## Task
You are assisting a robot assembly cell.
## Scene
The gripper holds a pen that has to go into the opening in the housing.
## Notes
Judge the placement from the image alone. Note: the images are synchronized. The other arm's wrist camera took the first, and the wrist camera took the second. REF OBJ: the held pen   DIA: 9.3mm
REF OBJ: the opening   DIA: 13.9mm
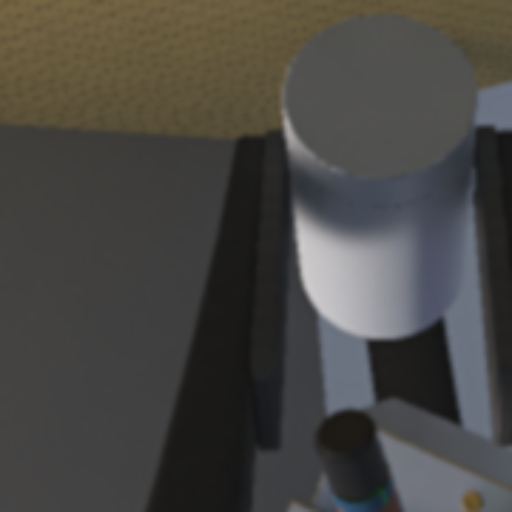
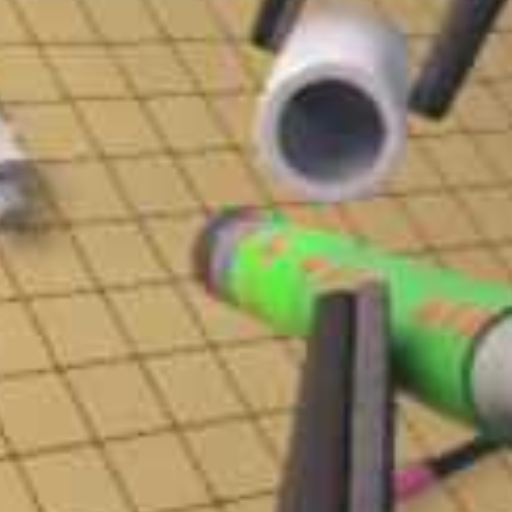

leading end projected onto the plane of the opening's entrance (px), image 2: (279, 125)
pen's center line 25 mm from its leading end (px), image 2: (292, 279)
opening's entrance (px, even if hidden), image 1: (383, 261)

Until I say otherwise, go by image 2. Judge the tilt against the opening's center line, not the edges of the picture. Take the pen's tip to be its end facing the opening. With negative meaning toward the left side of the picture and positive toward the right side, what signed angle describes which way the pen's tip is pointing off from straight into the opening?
-18°

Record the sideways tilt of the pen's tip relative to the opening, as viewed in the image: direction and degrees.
Left, 18°
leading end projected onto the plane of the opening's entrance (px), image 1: (329, 249)
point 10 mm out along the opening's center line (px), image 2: (325, 151)

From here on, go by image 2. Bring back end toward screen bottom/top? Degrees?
Toward screen bottom, 11°

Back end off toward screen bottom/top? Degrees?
Toward screen top, 11°
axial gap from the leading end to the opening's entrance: 56.1 mm
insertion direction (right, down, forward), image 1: [-0.01, -0.64, -0.77]
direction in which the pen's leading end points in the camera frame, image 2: [-0.31, 0.06, 0.95]
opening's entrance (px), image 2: (330, 132)
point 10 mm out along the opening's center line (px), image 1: (384, 300)
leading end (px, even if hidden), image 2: (234, 255)
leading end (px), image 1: (343, 430)
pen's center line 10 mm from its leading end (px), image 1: (358, 474)

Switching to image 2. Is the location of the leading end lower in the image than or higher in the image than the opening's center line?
higher

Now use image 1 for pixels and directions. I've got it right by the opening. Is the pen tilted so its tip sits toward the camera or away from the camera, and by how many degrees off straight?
Tip away from the camera, 18°

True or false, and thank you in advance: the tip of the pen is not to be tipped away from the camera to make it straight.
True
